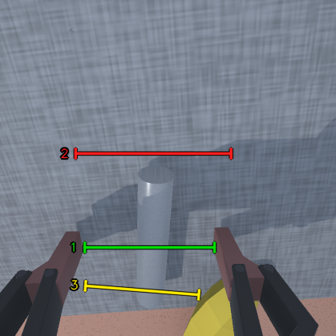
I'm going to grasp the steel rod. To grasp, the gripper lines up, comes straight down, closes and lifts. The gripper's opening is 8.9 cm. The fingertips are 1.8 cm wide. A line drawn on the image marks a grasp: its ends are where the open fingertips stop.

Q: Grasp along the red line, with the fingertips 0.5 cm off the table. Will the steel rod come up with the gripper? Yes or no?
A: No
